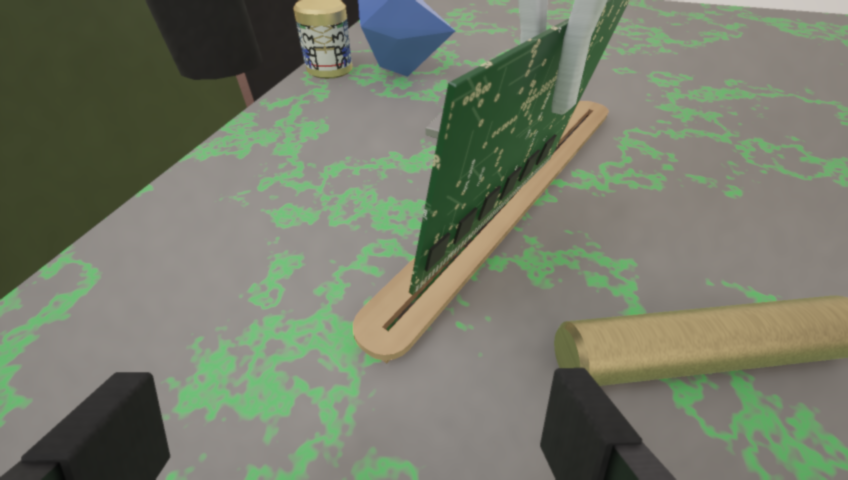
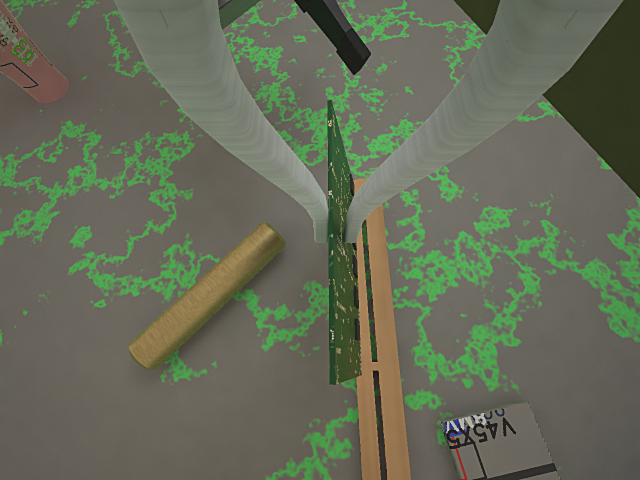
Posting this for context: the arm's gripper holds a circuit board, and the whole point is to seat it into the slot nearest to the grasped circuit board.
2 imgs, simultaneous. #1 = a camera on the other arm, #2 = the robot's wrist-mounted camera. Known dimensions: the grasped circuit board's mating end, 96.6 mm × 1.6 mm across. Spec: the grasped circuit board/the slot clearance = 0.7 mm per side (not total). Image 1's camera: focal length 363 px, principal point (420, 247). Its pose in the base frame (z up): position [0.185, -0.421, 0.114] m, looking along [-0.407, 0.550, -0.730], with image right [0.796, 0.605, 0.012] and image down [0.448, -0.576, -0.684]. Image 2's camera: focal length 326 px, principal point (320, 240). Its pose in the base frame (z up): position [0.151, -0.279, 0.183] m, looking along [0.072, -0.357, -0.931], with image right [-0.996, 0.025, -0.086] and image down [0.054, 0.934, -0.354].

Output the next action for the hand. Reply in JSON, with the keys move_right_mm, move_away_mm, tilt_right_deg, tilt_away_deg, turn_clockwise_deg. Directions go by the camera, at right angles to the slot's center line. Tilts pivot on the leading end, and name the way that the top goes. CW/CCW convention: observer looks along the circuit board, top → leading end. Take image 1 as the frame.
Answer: {"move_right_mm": -8.9, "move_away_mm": -2.7, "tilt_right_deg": -7, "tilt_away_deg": 3, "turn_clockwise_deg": -2}

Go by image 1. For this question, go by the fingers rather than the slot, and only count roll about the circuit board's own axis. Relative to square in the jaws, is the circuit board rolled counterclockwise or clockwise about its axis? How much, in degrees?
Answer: 0 degrees
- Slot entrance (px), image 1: (463, 245)
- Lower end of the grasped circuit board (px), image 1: (492, 213)
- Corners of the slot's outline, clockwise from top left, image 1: (514, 187), (520, 189), (390, 329), (384, 324)
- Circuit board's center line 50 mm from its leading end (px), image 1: (544, 86)
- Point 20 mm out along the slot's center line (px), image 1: (469, 208)
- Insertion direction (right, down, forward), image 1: [-0.01, 0.68, 0.73]
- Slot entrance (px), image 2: (367, 268)
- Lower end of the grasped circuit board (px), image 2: (356, 271)
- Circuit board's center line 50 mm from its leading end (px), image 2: (339, 237)
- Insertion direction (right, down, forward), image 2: [0.09, 0.35, 0.93]
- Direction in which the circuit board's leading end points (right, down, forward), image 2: [0.22, 0.34, 0.91]
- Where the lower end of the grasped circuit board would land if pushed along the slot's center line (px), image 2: (355, 279)
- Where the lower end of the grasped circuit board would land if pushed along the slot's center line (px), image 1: (486, 244)
